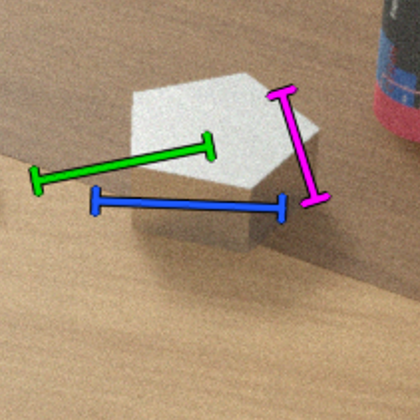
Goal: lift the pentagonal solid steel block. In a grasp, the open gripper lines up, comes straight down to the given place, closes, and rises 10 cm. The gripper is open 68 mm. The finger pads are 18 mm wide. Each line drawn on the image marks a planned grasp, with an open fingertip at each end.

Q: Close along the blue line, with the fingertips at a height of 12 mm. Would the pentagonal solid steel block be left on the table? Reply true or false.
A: true
